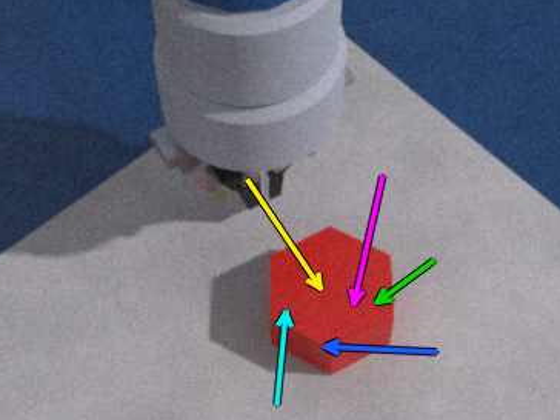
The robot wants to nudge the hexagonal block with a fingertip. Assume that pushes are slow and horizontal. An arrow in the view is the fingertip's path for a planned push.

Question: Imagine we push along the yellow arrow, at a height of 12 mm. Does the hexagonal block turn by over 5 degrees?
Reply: No

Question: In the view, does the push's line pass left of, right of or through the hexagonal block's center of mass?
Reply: Through it

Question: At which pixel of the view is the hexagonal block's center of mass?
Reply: (330, 300)

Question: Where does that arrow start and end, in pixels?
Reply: From (248, 180) to (320, 288)
